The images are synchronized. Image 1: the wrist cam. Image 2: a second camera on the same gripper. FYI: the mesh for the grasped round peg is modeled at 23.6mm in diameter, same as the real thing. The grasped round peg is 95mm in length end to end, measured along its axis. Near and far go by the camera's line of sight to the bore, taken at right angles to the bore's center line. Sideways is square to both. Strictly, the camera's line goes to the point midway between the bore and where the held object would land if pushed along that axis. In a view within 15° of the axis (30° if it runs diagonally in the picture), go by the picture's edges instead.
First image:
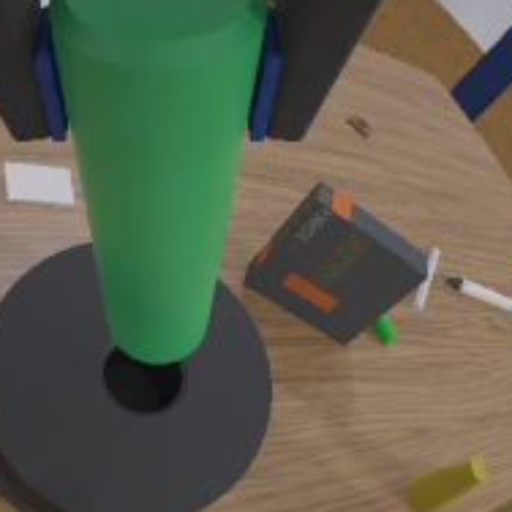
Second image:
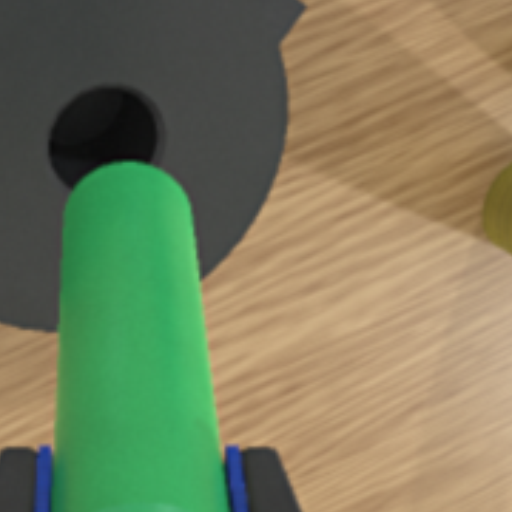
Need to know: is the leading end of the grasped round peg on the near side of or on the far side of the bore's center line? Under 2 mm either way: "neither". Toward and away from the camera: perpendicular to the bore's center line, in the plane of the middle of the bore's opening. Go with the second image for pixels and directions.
near side
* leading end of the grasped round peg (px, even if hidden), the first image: (157, 320)
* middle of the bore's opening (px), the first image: (144, 372)
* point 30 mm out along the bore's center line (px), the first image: (173, 336)
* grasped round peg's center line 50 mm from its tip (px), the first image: (157, 205)
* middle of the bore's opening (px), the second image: (105, 146)
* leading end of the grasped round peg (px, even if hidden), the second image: (127, 216)
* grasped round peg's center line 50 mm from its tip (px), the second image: (133, 373)
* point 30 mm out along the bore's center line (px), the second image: (146, 211)
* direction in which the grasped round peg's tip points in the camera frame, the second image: [0.00, -0.65, 0.76]
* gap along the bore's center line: 34.6 mm
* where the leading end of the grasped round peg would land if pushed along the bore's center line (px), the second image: (81, 140)
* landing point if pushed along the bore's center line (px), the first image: (127, 364)
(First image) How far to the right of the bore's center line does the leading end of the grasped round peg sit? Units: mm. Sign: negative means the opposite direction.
-5.1
